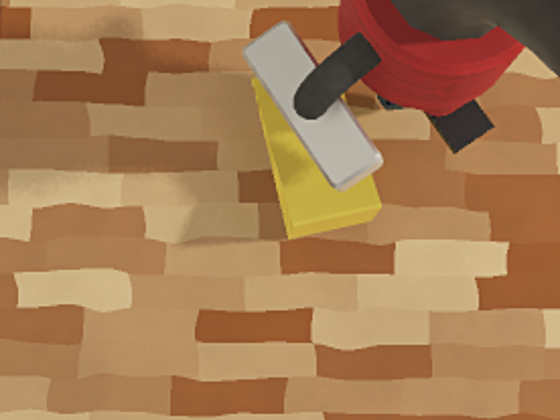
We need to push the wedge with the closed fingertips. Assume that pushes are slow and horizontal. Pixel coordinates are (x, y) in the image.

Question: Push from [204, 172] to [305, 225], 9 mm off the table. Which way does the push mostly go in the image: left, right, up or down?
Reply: right

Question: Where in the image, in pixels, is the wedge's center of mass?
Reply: [318, 167]

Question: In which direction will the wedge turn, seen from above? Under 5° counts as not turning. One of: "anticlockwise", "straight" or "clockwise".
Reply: anticlockwise
